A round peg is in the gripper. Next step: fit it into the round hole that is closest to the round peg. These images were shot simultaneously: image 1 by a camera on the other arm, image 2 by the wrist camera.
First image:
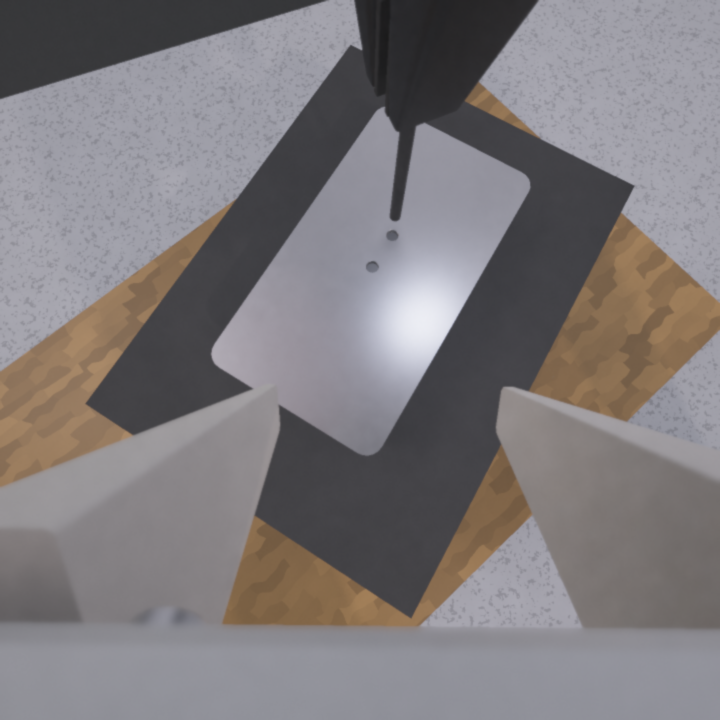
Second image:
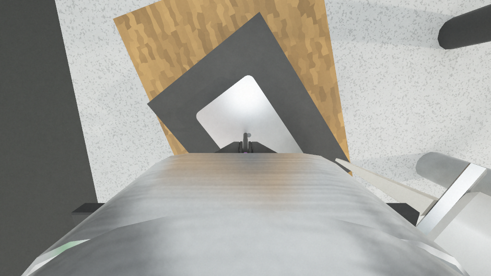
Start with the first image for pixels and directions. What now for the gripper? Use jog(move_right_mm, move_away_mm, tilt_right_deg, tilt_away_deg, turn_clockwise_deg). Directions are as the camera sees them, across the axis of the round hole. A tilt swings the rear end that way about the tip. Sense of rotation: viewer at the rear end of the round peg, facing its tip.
jog(0.0, -4.6, 0, 0, 0)
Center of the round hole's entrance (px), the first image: (392, 235)
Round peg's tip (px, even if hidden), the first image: (394, 217)
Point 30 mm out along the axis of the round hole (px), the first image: (399, 189)
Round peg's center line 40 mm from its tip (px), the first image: (406, 140)
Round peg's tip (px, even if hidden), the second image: (245, 134)
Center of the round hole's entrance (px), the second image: (248, 135)
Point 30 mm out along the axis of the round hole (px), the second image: (249, 142)
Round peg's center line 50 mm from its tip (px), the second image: (245, 149)
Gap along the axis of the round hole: 6.2 mm
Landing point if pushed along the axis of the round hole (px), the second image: (245, 133)
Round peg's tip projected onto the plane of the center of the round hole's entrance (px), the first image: (393, 225)
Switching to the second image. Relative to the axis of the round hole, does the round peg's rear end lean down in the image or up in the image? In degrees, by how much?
0.0°
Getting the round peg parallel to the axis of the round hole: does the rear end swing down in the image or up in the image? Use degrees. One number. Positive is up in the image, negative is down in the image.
0.0
